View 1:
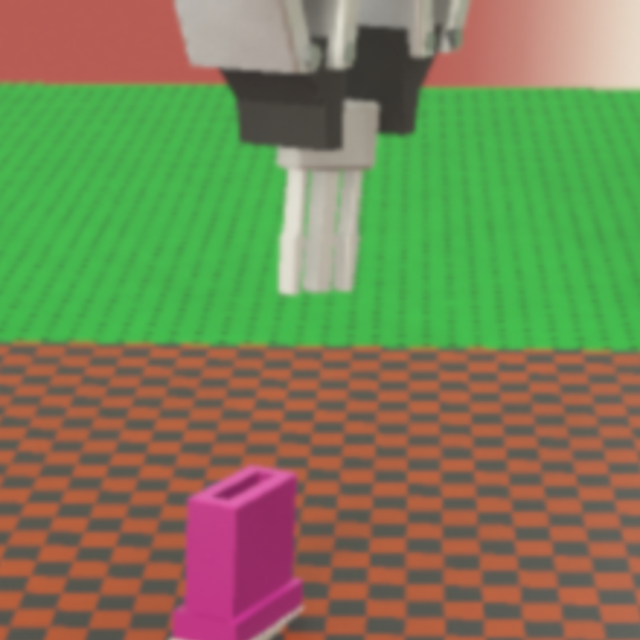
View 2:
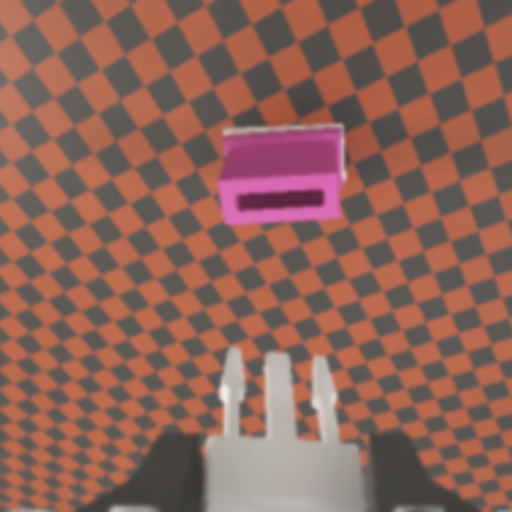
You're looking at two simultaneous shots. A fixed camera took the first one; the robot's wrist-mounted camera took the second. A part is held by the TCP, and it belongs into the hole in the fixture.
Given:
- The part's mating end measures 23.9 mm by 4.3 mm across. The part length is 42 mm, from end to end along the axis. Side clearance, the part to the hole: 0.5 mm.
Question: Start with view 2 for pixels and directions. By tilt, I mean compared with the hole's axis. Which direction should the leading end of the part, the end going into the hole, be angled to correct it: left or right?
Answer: right

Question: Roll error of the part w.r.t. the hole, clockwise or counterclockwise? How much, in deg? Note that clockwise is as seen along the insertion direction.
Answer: 14.7° clockwise

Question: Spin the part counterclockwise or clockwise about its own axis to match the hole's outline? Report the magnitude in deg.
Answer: 14.7° counterclockwise

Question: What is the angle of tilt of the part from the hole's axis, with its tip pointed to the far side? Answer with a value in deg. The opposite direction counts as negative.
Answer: +1.4

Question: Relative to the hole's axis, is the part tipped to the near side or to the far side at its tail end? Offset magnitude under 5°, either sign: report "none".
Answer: none

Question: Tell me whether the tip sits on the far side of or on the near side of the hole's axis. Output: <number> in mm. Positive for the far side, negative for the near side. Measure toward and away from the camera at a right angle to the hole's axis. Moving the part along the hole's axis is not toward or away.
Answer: +16.5

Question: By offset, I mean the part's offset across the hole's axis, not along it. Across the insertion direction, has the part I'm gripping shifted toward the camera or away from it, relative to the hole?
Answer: It has shifted away from the camera.

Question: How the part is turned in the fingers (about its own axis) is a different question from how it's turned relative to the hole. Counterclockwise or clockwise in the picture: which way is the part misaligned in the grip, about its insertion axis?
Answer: clockwise

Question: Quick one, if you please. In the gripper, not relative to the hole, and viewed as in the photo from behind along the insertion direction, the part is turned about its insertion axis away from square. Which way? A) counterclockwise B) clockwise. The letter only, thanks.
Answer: B

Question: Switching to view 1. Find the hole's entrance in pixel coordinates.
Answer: [243, 485]

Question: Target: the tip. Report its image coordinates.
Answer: [316, 291]

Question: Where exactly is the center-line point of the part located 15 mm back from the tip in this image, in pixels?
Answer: [321, 224]

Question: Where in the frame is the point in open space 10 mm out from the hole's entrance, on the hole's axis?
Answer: [244, 445]

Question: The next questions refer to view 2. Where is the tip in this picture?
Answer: [276, 359]

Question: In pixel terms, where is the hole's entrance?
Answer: [279, 200]

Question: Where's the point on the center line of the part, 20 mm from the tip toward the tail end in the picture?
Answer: [280, 422]

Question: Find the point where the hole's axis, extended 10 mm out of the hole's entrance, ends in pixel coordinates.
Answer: [277, 215]

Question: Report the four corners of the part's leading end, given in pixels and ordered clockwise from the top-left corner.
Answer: [229, 347], [325, 356], [321, 371], [227, 362]

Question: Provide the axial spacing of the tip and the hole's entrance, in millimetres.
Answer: 49.0

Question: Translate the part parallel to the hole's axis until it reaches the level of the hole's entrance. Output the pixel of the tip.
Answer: [286, 254]

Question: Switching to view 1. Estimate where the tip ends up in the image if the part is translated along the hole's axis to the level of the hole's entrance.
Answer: [306, 497]
